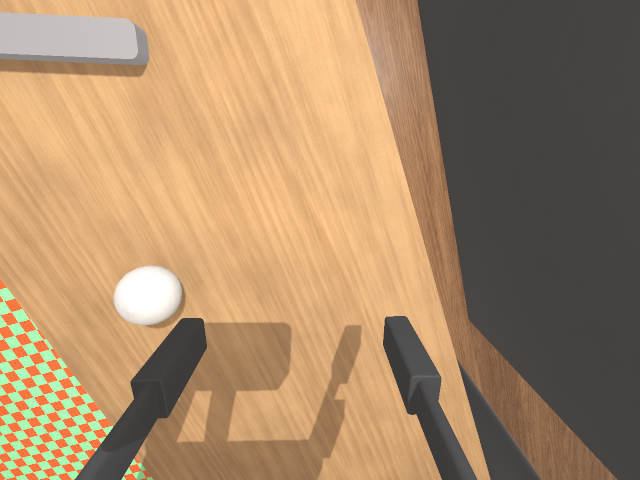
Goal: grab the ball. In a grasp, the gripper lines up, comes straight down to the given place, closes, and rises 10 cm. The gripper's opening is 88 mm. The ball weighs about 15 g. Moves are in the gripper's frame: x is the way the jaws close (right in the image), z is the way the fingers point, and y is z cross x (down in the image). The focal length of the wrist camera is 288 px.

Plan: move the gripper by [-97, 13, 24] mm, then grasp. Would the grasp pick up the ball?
No
